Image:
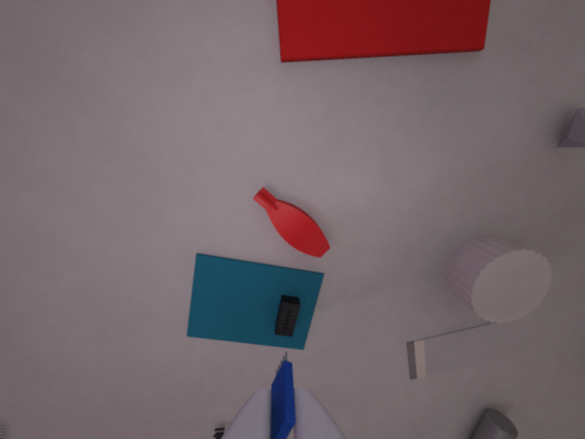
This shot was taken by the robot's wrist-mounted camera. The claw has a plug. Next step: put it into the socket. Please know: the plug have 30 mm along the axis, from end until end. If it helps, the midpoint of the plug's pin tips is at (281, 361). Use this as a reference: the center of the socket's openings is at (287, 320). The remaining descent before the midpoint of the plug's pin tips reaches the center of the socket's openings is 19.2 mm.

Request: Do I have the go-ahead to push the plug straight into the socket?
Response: Not yet. Swing the plug's tail end 2° away from the viewer, pivoting on its tip. Roll it 12° anticlockwise, as seen from its tail end. Move the plug 3.9 mm to the right and 5.5 mm toward the viewer. Then push it straight in.

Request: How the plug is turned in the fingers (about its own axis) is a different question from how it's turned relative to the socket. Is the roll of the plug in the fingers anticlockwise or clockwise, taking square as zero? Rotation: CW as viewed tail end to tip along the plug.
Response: clockwise

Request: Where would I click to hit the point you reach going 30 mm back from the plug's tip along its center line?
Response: (282, 436)

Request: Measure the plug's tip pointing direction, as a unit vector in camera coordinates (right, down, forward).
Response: [-0.05, -0.25, 0.97]

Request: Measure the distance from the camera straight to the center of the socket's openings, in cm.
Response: 13.7 cm

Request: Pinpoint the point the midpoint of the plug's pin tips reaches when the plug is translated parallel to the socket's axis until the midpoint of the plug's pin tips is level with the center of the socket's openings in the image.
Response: (280, 330)

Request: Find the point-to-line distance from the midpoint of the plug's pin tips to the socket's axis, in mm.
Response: 6.8 mm

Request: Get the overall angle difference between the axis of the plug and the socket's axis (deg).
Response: 2°
